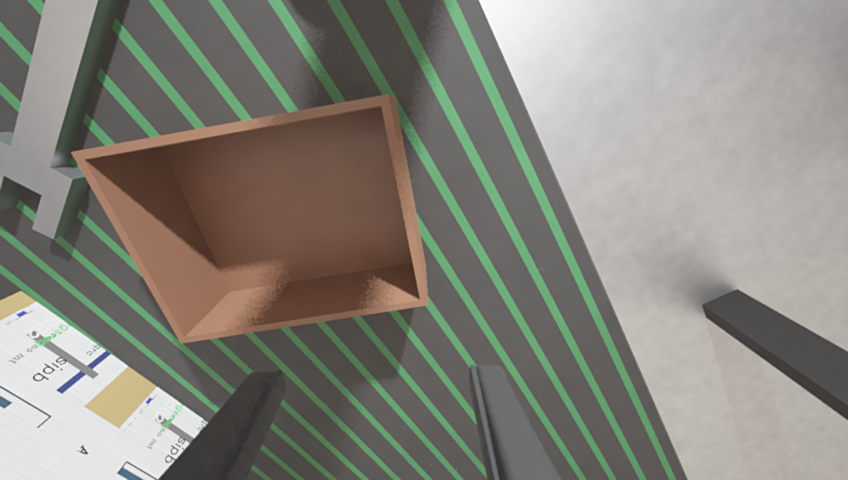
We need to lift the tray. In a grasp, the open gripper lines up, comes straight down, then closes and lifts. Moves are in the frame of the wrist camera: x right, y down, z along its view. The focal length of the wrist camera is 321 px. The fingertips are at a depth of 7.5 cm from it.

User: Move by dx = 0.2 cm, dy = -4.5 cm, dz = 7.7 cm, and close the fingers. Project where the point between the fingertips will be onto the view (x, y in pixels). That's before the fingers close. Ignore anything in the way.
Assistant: [404, 213]

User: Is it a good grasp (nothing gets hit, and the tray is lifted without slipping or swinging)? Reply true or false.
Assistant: false
